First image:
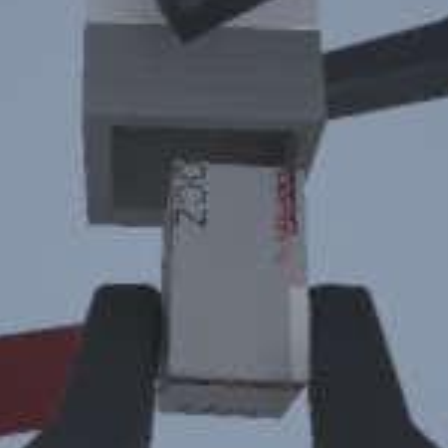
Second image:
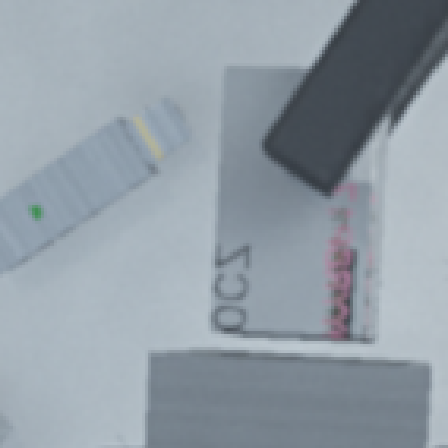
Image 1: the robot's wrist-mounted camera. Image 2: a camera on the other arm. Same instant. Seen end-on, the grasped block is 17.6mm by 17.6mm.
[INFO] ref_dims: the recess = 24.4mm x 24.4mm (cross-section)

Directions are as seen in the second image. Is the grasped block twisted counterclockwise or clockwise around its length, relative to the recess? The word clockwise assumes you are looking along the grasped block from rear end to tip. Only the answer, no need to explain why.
Clockwise
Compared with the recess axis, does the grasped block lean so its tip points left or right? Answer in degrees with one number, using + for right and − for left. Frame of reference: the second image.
0
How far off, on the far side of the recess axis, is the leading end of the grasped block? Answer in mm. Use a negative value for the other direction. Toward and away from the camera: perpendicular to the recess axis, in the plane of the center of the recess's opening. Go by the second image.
-4.8
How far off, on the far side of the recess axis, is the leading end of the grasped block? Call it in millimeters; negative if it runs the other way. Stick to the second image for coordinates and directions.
-4.8
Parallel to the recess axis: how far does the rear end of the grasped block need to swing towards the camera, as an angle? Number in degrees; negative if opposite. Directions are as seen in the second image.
2
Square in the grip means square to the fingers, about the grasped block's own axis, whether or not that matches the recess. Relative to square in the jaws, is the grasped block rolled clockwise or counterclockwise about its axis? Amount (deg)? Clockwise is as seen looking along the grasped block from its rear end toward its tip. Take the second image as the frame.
9° clockwise
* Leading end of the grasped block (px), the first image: (230, 194)
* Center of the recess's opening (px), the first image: (196, 177)
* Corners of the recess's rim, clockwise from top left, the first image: (110, 130), (294, 135), (269, 218), (111, 215)
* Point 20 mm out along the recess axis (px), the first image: (198, 307)
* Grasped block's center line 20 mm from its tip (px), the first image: (230, 325)
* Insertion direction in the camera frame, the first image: [-0.02, -0.91, 0.41]
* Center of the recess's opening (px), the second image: (302, 357)
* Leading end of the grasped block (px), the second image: (297, 338)
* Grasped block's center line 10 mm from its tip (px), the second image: (302, 255)
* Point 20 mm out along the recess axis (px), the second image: (311, 196)
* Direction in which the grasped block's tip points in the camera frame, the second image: [-0.05, 1.00, 0.03]
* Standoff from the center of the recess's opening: 2.4 mm
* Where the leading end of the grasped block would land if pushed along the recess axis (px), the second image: (296, 357)
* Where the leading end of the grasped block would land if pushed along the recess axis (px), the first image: (230, 179)
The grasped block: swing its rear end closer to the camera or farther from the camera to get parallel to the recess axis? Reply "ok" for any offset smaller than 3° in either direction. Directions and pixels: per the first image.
ok
